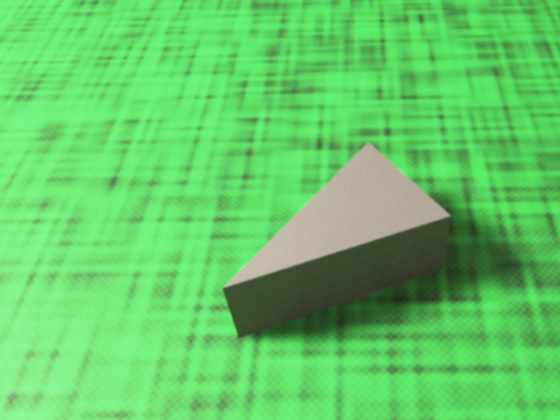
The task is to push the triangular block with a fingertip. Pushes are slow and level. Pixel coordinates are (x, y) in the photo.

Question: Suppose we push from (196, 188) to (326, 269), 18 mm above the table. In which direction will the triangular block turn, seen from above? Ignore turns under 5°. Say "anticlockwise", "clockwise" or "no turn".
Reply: anticlockwise
